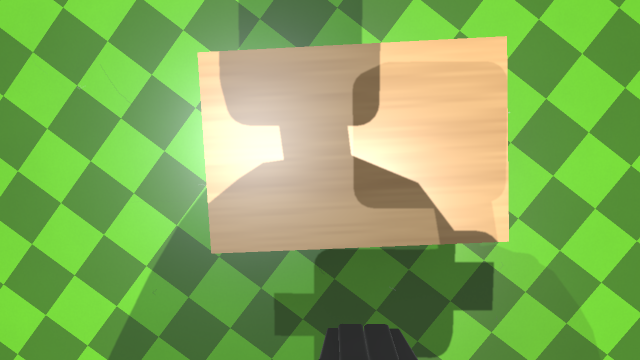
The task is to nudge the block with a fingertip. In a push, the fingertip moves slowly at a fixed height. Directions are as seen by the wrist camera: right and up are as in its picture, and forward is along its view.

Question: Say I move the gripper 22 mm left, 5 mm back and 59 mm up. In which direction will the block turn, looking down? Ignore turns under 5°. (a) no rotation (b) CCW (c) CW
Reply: c

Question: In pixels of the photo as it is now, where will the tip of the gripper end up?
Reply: [287, 155]

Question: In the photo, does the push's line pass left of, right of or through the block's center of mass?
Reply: Left of it
